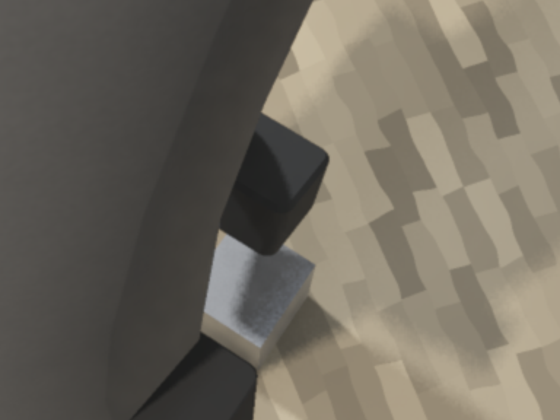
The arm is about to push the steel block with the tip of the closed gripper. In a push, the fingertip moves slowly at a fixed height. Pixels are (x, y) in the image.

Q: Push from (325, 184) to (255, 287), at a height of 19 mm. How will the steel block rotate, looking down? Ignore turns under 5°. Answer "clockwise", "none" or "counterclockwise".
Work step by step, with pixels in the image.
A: In the image, it goes mostly down.
The center of mass is at (248, 296).
The push's line passes through the center of mass.
Pushing down, through the center of mass, slides it with almost no turn.
Answer: none
